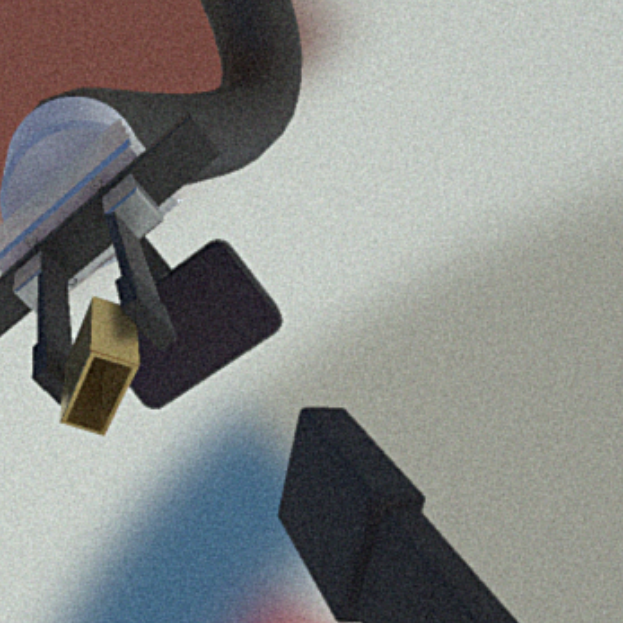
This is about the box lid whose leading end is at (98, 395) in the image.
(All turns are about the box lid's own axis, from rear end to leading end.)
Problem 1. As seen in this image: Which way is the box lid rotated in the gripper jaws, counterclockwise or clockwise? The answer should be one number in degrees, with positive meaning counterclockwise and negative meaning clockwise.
30
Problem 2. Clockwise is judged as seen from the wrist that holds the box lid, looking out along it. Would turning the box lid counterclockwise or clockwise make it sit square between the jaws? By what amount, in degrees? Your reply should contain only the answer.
counterclockwise, 30 degrees
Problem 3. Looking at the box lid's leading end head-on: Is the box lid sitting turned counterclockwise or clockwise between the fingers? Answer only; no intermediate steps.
counterclockwise
